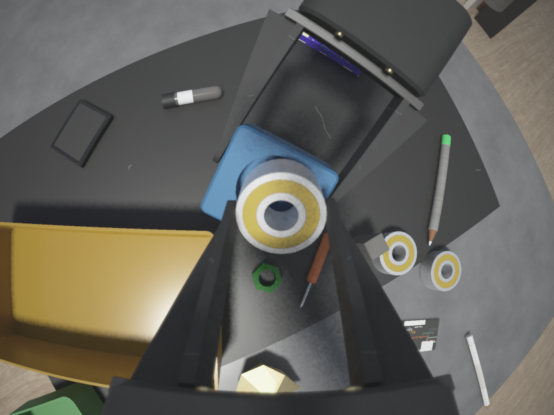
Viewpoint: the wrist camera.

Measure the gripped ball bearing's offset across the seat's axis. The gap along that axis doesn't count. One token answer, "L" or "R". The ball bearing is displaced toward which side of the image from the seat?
R
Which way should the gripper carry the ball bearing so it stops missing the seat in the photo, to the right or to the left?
It should carry it to the left.
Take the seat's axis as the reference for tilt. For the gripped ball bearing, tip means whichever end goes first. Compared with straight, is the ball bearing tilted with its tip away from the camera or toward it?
It's tilted with its tip toward the camera.
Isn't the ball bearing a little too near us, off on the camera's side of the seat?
Yes
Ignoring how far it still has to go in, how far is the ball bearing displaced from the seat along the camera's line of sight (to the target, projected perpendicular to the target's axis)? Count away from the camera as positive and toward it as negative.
-2 mm
